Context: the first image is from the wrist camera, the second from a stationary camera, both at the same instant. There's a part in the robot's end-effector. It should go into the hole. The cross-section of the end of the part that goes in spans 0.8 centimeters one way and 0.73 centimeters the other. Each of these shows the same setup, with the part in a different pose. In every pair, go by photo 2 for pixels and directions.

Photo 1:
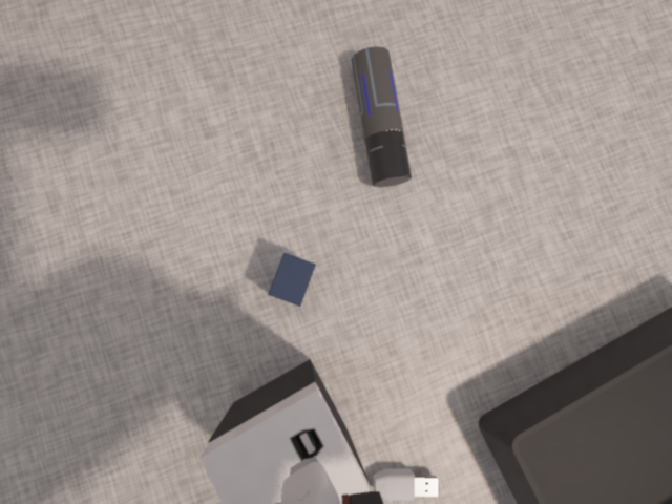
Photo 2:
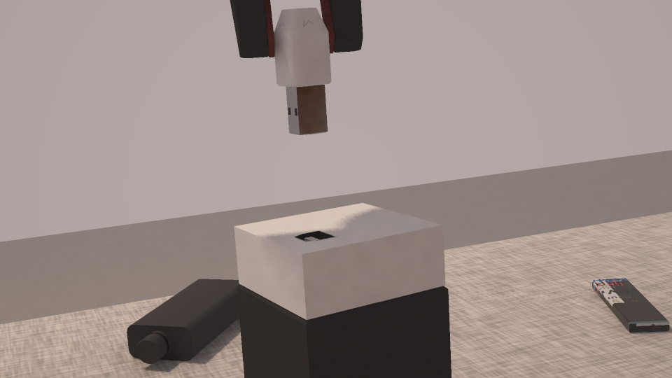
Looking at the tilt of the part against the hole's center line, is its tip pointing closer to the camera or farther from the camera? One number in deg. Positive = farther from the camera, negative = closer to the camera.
0
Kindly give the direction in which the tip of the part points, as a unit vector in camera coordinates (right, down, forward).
[0.06, 0.98, 0.19]

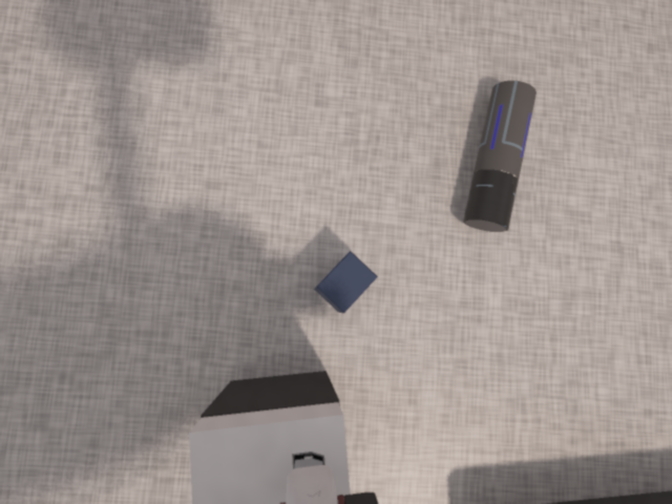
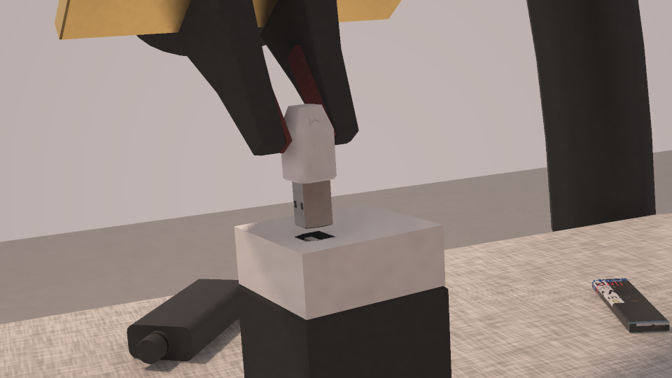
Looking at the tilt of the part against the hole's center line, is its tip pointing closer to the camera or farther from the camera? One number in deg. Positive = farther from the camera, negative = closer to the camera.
0
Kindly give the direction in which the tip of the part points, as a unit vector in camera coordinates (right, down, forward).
[0.06, 0.98, 0.19]

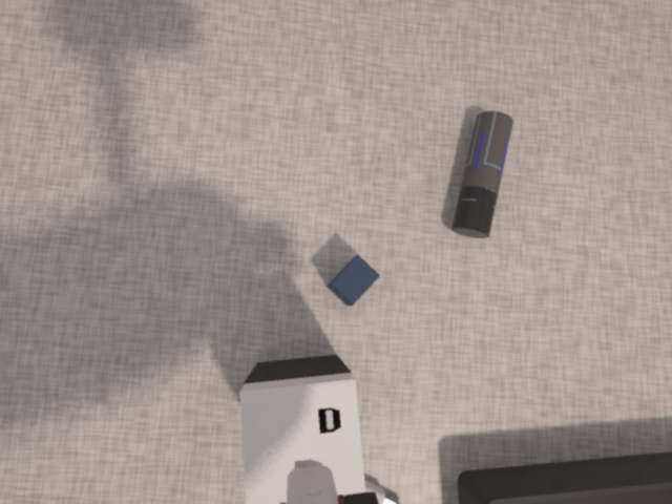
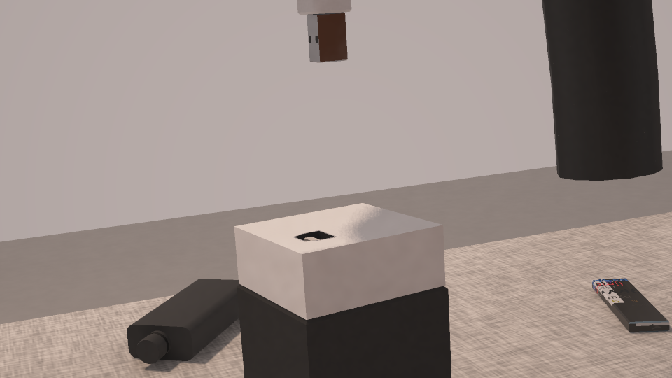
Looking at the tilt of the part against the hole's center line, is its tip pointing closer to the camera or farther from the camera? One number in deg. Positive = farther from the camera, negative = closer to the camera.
1
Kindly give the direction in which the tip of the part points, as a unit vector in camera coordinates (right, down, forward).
[0.06, 0.98, 0.20]

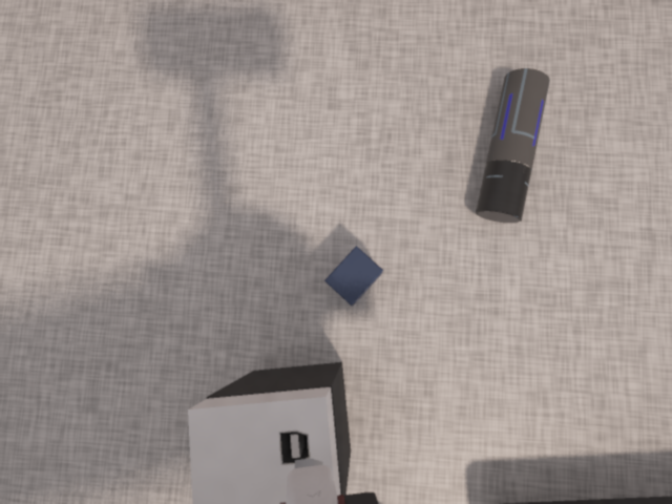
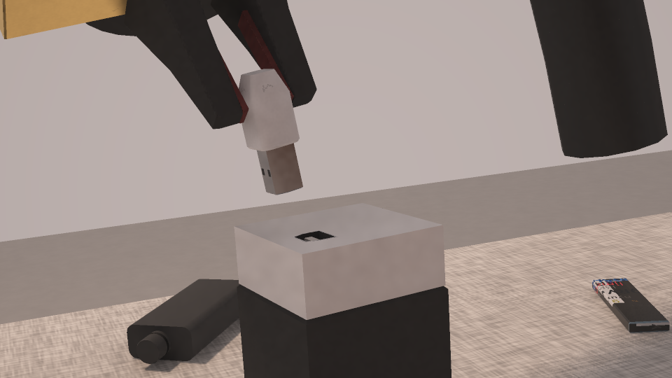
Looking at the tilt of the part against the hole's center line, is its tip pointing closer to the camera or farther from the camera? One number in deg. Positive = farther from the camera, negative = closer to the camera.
3
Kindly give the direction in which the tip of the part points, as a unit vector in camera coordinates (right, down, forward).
[0.20, 0.95, 0.24]

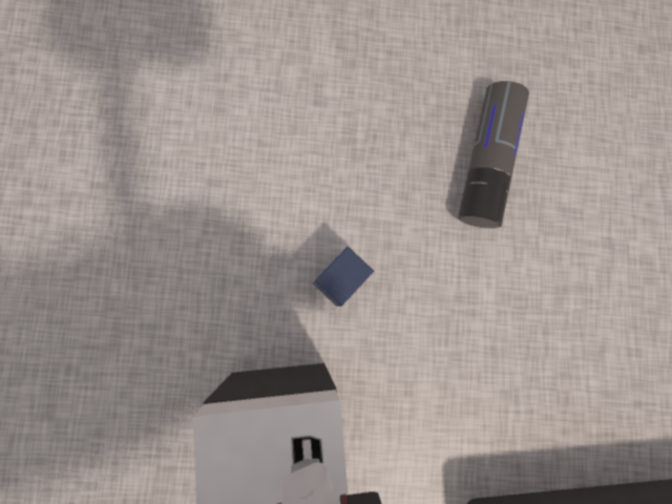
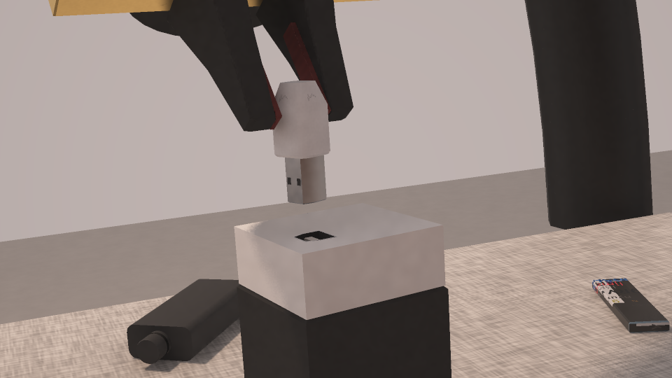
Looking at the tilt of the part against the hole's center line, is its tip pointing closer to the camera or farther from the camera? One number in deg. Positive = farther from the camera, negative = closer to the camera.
0
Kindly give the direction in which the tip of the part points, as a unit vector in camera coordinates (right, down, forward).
[0.06, 0.98, 0.19]

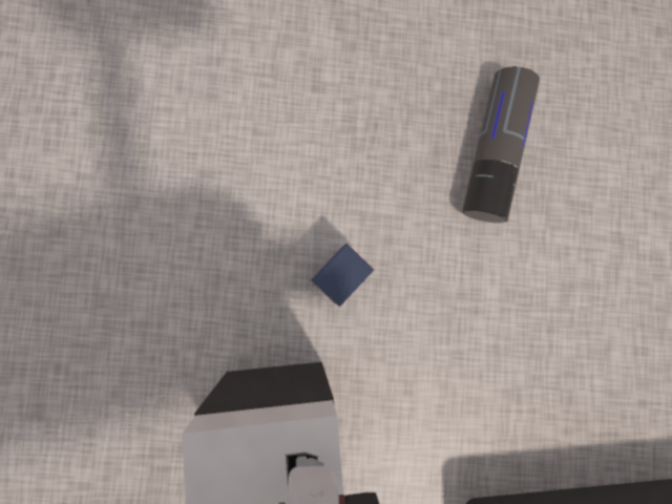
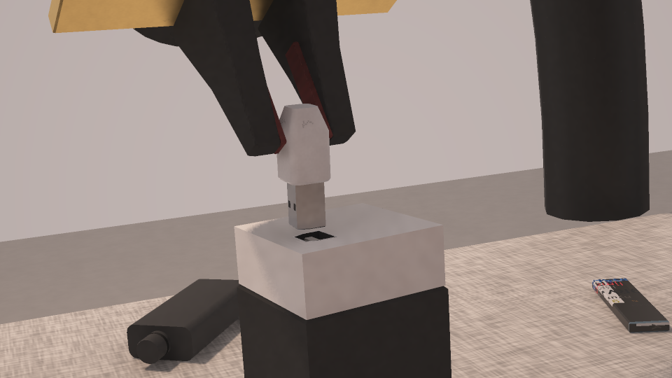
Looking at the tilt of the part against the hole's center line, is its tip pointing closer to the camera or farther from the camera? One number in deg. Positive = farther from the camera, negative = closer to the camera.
3
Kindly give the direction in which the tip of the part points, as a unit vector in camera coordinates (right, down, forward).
[0.04, 0.97, 0.23]
